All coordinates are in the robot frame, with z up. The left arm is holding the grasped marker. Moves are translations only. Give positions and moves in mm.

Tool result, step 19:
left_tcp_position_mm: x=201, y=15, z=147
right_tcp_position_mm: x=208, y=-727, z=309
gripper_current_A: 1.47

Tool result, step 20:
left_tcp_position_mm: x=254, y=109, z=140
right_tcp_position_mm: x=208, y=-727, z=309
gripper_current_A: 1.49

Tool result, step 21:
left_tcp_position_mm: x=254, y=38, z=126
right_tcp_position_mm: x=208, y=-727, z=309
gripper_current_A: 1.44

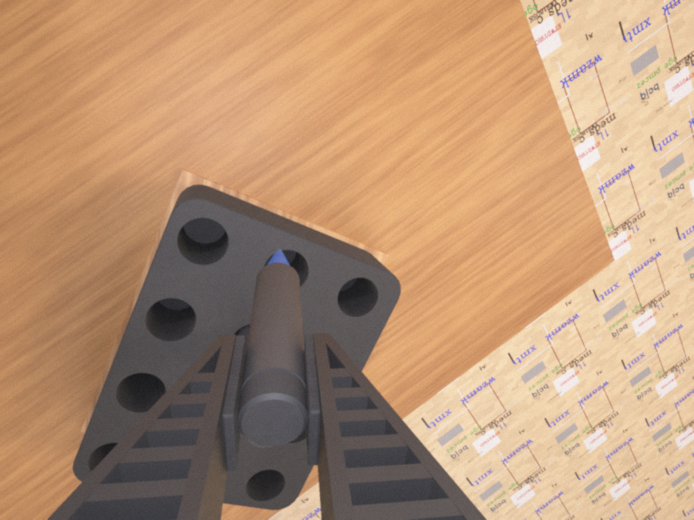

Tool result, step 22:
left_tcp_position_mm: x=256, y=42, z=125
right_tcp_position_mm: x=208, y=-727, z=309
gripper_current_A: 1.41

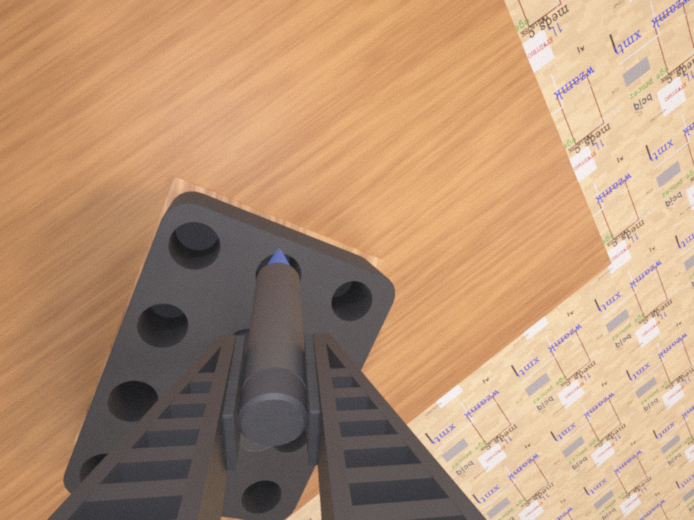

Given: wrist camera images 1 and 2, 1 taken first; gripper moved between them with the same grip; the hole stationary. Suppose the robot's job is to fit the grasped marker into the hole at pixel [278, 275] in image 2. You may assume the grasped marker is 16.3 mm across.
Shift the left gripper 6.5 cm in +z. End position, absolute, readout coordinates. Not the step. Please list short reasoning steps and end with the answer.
Now at x=256, y=42, z=125
Move by x=0, y=0, z=65
x: 256 + 0 = 256
y: 42 + 0 = 42
z: 125 + 65 = 190
So: x=256, y=42, z=190
